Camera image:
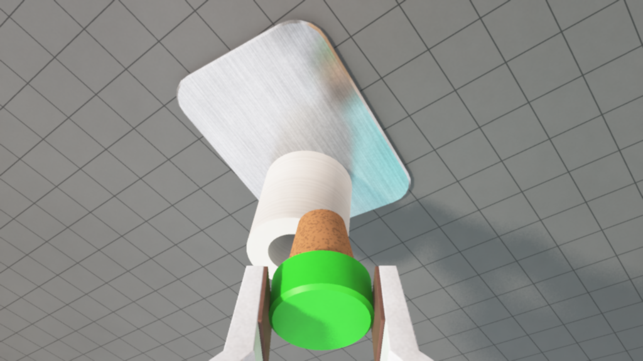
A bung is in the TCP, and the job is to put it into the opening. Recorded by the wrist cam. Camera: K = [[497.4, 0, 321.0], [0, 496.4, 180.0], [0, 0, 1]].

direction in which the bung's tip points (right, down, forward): [0.00, -0.61, 0.79]
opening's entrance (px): [296, 254]
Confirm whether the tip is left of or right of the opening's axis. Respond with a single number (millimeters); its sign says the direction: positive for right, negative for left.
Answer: 6.3
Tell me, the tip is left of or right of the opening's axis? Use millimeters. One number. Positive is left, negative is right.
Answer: -6.3
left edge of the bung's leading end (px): [298, 224]
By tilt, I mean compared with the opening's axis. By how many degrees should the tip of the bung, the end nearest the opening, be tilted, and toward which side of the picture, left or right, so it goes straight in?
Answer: 5° to the right
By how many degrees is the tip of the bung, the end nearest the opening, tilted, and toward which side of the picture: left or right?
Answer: 5° to the left
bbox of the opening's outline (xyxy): [267, 233, 325, 273]
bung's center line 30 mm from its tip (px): [321, 309]
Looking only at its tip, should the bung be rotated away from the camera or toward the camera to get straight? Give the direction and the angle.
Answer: Toward the camera, 2°
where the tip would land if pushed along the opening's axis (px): [322, 217]
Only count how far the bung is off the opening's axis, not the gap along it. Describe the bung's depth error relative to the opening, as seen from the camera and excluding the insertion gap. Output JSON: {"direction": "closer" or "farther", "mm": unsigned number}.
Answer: {"direction": "closer", "mm": 18.3}
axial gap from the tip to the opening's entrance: 4.1 mm
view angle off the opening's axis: 48°
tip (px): [321, 226]
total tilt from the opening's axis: 6°
